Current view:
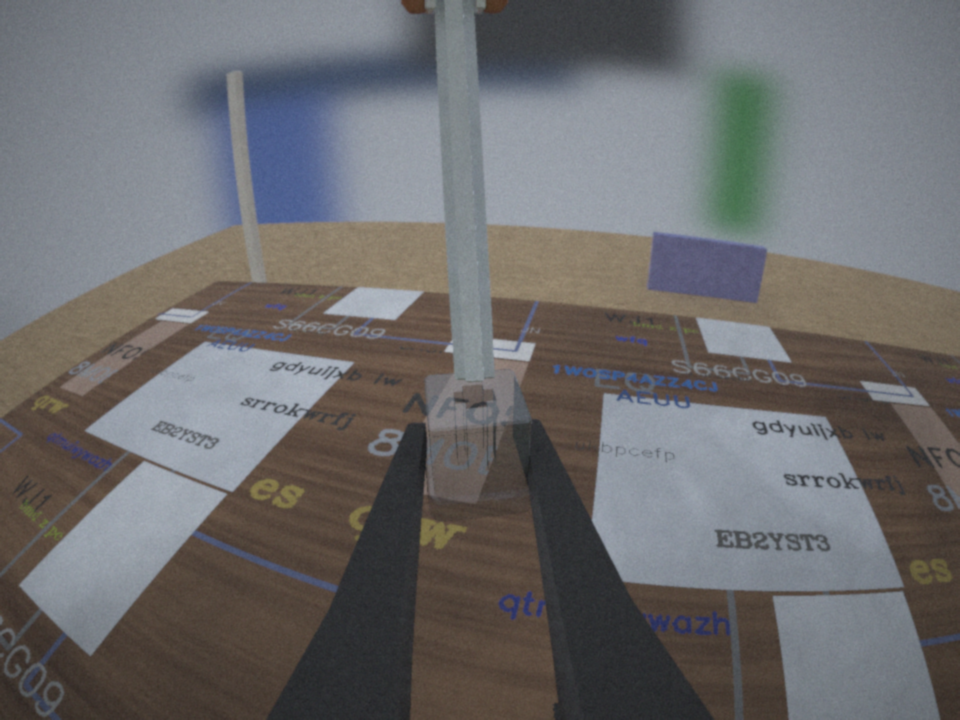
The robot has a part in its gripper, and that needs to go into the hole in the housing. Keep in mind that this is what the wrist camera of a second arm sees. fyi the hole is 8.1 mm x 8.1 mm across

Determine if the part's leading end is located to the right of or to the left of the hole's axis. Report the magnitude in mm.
right, 0.2 mm
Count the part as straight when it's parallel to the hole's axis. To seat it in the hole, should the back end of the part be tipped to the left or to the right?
right
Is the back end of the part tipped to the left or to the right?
left
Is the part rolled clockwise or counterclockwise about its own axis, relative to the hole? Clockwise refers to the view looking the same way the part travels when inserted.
clockwise
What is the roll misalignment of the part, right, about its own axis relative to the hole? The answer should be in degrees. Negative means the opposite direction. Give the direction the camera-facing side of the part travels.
-8
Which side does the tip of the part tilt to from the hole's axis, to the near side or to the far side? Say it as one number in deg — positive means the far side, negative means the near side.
-18
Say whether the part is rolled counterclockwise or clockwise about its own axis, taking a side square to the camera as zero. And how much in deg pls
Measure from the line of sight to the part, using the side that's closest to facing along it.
clockwise, 2°
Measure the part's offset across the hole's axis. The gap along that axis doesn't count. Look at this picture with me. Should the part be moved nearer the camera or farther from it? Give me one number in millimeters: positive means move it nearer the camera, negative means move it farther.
-4.9 mm
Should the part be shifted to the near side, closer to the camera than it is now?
No
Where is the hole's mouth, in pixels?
[474, 396]
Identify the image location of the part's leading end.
[475, 377]
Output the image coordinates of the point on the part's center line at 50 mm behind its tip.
[459, 100]
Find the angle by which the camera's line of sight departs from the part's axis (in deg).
76°
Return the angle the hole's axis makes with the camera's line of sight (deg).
56°
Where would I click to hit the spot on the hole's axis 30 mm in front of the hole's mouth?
[471, 247]
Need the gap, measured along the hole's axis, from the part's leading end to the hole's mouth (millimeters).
7.3 mm
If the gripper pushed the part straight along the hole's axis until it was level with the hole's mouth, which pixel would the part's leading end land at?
[475, 410]
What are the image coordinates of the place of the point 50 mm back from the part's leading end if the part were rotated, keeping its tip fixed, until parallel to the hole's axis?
[469, 82]
